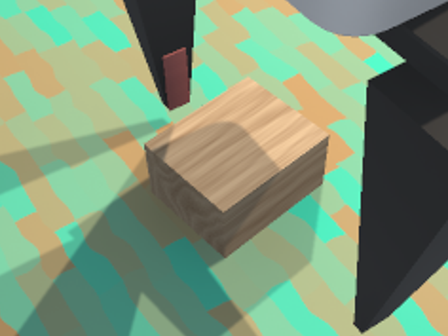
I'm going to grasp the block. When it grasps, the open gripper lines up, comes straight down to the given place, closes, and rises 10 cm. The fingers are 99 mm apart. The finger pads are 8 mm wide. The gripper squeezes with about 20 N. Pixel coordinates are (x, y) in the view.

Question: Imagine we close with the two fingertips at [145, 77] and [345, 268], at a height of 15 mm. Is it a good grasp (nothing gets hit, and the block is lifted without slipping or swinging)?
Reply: Yes
